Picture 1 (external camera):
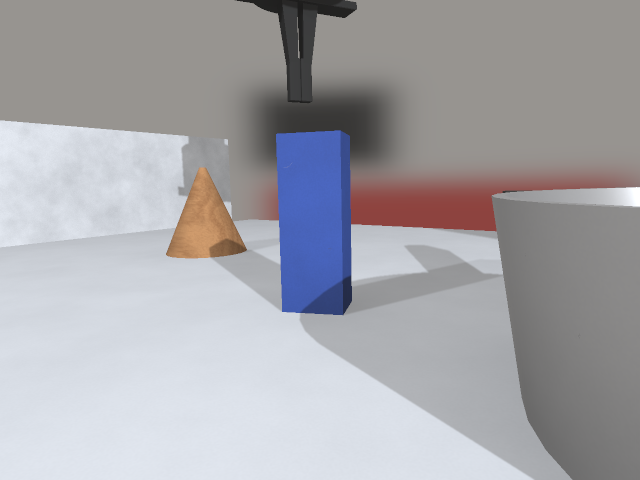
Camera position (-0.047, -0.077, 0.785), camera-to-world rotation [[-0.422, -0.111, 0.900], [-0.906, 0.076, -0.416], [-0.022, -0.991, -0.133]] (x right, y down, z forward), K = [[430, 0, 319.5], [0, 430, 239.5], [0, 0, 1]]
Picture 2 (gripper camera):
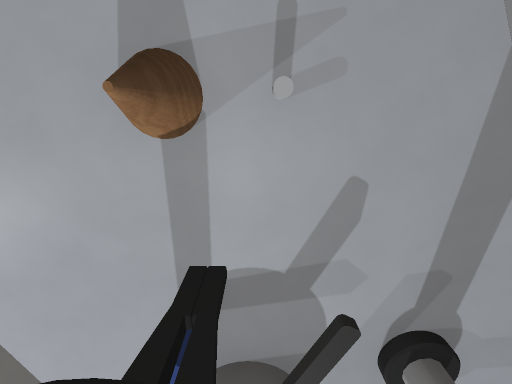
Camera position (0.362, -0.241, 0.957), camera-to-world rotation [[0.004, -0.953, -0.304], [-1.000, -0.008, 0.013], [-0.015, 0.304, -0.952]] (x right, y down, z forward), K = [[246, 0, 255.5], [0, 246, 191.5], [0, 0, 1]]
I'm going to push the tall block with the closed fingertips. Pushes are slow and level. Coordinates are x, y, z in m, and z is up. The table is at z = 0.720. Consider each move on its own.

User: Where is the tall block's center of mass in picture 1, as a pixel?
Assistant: (316, 222)

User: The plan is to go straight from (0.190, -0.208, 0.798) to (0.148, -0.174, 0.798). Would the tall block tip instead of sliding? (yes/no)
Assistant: yes

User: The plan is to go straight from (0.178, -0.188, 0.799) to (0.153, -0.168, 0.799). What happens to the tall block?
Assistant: It starts to tip over.
